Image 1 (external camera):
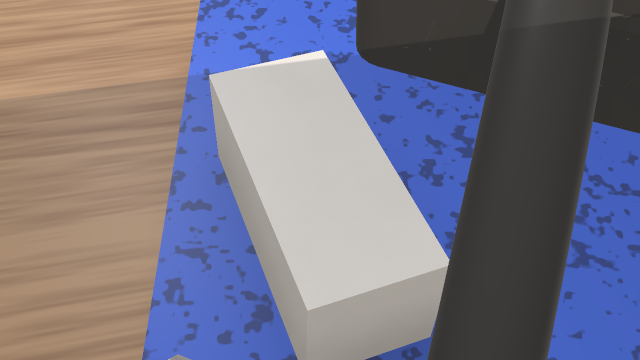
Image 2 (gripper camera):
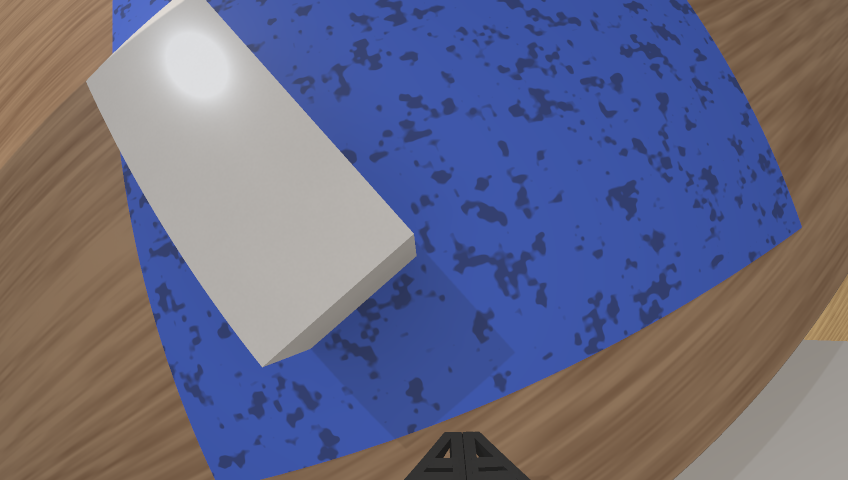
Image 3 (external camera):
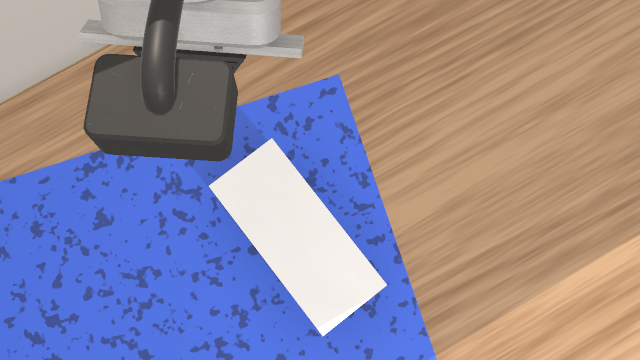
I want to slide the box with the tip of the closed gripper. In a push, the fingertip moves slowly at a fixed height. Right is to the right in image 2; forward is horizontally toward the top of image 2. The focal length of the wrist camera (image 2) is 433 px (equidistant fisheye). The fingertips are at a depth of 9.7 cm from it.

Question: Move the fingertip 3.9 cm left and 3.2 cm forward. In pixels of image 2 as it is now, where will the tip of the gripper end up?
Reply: (300, 304)

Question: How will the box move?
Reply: It slides along with almost no turn.

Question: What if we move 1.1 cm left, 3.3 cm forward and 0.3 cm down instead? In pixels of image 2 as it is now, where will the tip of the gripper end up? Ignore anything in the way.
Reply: (416, 303)

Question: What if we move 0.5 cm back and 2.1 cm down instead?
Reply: (454, 430)

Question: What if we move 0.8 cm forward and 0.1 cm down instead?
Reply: (461, 405)
